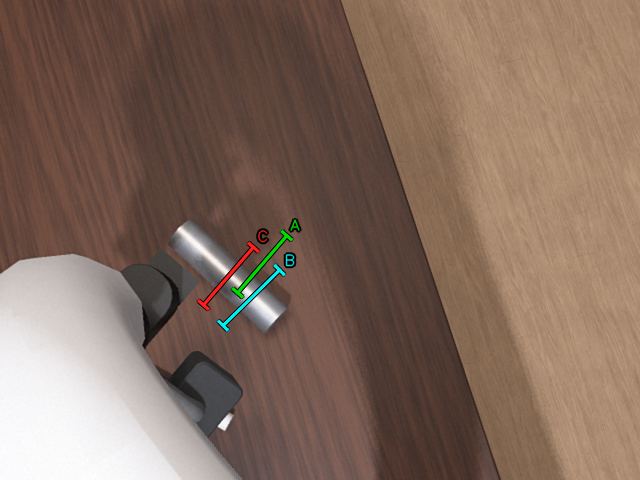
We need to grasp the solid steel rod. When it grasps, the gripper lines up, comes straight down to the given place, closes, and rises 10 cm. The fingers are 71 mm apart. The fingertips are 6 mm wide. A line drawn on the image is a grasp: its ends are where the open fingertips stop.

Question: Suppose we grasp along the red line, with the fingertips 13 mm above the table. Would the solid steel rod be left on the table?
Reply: No.
